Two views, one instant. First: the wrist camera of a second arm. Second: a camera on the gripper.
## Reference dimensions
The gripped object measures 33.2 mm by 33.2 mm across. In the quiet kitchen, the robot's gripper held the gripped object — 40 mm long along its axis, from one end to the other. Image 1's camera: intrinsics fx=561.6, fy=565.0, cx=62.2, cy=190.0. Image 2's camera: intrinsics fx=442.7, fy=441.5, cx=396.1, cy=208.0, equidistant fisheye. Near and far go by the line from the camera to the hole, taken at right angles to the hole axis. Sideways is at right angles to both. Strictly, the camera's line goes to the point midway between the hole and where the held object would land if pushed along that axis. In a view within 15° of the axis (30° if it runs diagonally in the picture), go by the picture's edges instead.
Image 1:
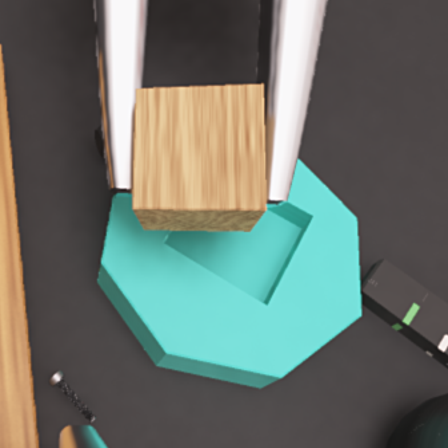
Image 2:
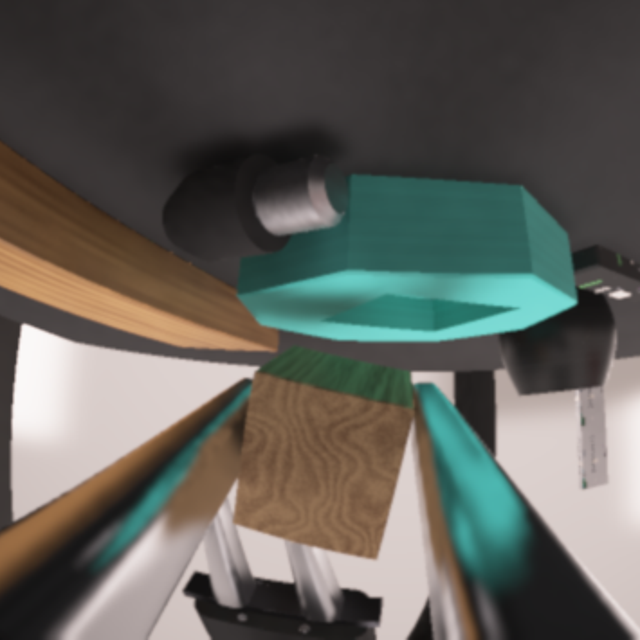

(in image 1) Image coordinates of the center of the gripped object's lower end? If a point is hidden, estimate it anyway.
(196,180)
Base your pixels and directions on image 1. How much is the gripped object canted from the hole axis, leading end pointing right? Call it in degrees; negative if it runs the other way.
+3
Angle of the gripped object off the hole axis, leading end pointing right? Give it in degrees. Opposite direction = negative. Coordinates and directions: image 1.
+3
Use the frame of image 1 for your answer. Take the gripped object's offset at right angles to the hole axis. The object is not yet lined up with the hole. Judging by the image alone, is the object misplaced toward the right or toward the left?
Toward the left
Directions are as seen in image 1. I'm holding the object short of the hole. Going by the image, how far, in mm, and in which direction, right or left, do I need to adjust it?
20.0 mm, right
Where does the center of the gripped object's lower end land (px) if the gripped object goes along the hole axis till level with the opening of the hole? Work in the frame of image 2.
(344,310)
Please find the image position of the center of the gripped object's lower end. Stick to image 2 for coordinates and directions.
(343,372)
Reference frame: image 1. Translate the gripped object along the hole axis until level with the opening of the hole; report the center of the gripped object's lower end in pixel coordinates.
(186,201)
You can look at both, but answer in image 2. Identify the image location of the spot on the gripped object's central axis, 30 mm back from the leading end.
(321,480)
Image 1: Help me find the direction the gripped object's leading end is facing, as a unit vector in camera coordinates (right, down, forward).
[0.22, 0.21, 0.95]
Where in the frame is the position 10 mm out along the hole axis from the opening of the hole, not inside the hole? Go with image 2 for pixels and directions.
(417,354)
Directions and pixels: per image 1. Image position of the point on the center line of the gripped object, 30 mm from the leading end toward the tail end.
(197,156)
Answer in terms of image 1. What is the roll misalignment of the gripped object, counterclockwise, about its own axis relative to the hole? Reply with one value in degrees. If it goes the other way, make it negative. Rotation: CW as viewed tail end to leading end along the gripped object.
+30
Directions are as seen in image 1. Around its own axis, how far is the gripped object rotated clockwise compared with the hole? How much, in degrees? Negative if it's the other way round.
-30
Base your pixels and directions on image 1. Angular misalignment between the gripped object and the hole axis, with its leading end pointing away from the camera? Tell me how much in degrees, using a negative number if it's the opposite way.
+21
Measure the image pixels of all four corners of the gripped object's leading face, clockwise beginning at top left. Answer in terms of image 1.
(147,133), (246,131), (248,230), (145,228)
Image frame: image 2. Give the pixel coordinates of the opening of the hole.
(416,316)
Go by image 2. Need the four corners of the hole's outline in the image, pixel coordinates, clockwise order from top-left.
(319,321), (389,292), (521,307), (433,332)
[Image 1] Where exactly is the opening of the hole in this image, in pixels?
(239,228)
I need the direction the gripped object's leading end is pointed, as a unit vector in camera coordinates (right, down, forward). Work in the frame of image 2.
[0.20, -0.97, 0.14]
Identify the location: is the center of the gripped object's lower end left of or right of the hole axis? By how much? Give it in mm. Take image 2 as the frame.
left, 18.0 mm
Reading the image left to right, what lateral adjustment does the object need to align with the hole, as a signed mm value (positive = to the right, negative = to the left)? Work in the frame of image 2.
+18.0 mm
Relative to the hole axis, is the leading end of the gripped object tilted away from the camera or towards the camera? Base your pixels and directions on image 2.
towards
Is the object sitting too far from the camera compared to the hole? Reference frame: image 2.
No
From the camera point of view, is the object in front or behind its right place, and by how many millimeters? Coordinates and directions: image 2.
In front, 8.7 mm
